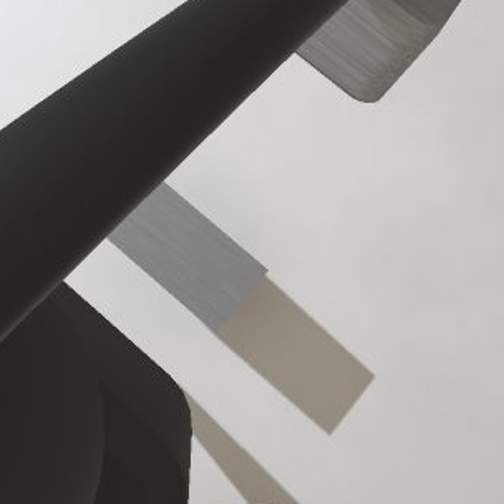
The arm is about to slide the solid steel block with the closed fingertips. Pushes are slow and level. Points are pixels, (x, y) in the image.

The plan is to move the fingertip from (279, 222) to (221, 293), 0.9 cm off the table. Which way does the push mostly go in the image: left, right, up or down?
down

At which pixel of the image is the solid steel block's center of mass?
(183, 249)

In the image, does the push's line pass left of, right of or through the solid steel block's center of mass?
Right of it

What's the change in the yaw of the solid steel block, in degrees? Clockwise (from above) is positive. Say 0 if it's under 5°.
33
